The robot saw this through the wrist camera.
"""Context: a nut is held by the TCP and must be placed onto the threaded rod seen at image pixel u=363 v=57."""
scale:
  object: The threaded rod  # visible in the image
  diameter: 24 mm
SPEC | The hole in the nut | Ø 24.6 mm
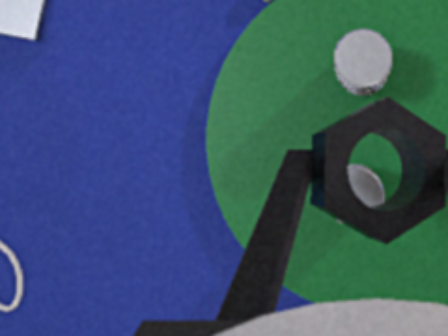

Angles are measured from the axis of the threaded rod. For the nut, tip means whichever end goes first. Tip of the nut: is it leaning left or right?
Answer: Left.
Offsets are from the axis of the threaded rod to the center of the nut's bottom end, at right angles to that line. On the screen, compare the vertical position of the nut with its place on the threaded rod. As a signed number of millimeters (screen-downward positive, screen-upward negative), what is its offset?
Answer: +43 mm
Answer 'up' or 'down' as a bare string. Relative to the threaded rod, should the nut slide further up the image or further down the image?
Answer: up
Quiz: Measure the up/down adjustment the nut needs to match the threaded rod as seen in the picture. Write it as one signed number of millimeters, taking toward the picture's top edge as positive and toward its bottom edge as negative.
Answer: +43 mm
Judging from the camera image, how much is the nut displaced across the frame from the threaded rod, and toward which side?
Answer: 1 mm toward the right
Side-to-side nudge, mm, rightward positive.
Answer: -1 mm
